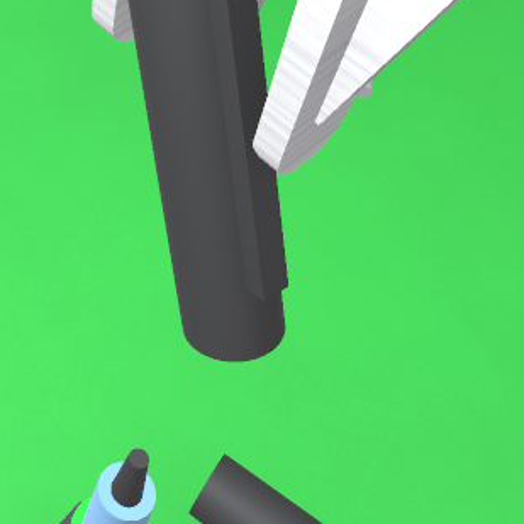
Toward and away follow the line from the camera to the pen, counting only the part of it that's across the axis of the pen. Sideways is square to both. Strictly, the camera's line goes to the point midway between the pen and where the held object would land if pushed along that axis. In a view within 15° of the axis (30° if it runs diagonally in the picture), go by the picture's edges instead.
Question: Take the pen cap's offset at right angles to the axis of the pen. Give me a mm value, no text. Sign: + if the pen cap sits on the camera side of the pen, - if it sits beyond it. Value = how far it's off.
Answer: -11.9

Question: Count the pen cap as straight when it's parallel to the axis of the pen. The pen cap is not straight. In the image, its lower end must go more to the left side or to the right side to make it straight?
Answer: left

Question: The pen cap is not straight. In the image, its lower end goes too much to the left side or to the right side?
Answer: right

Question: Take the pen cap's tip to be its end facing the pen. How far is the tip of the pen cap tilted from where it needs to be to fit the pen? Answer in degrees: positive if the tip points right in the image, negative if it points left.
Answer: +21°

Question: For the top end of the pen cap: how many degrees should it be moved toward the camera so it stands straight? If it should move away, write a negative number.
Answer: +11°

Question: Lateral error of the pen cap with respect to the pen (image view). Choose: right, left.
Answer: Right
